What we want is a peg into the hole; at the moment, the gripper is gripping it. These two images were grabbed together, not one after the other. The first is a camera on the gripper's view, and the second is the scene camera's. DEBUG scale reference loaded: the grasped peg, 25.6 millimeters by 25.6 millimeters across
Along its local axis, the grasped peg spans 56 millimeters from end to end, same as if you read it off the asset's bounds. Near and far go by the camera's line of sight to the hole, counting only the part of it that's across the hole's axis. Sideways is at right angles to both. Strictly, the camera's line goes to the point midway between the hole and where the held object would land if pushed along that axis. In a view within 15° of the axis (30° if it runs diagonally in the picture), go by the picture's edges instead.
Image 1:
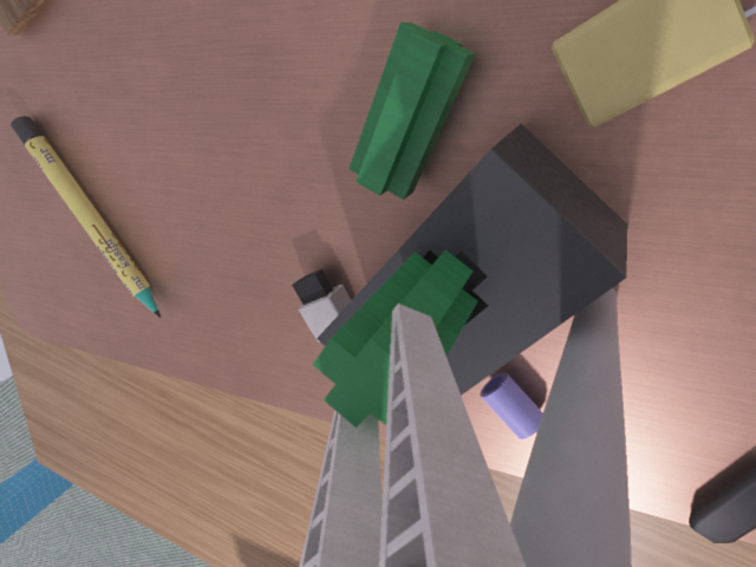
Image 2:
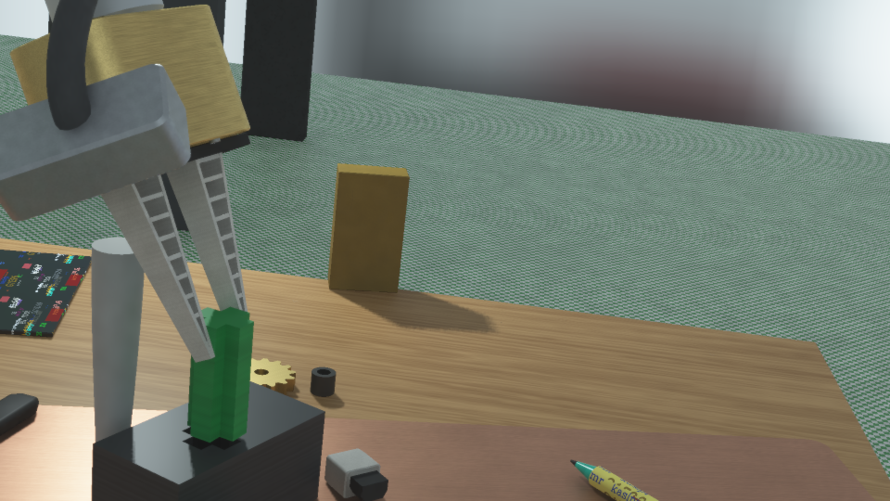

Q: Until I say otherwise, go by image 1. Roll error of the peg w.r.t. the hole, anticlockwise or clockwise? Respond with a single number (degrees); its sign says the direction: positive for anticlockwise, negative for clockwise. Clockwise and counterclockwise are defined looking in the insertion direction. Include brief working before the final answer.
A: Across its leading end, its midline runs from (406, 263) to (468, 312)
Matched to the hole, that would run from (408, 260) to (465, 314)
So it's rolled about 7° anticlockwise
Final answer: 7
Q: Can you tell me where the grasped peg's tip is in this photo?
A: (436, 287)
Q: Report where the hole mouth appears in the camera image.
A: (447, 288)
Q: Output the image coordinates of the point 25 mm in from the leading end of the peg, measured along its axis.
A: (409, 324)
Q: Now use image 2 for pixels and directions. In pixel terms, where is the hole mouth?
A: (211, 436)
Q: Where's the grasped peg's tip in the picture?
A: (216, 429)
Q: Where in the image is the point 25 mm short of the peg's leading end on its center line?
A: (219, 379)
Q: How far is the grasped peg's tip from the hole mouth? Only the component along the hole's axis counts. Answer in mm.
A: 4.8 mm
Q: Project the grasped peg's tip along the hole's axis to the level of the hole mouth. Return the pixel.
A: (216, 438)
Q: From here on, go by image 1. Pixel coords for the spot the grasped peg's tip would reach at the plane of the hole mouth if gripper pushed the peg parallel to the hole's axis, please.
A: (441, 281)
